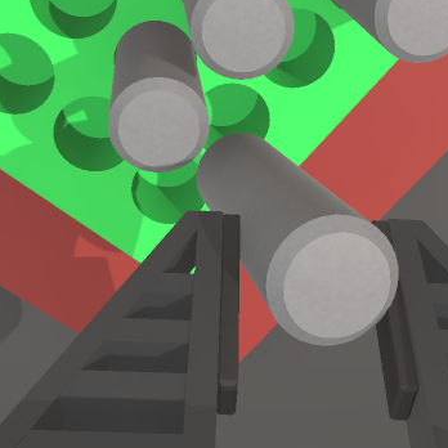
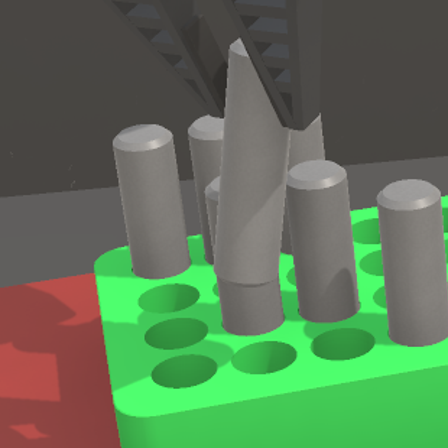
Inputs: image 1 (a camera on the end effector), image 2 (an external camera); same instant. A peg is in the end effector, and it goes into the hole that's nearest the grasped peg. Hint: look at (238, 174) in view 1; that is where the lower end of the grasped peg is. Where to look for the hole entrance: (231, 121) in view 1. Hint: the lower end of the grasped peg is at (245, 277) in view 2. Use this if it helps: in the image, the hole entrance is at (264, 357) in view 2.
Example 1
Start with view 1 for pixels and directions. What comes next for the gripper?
Swing the peg's back end 7.4° left and 9.1° farther from the camera, pivoting on its tip. Move the peg 1 mm right and 2 mm closer to the camera. Then slide it straight in.
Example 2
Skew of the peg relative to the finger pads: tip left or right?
left
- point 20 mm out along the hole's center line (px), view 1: (241, 156)
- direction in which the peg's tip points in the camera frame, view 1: [-0.21, -0.23, 0.95]
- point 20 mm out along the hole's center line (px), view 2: (255, 288)
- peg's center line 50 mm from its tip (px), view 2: (260, 84)
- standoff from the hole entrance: 24 mm
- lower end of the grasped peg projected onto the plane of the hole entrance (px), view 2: (256, 359)
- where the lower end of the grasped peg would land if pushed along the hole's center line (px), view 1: (226, 130)
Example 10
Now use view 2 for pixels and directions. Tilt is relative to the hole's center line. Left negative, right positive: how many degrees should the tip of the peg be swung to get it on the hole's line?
10.9°
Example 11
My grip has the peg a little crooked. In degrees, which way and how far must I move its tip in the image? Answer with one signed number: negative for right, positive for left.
-10.9°
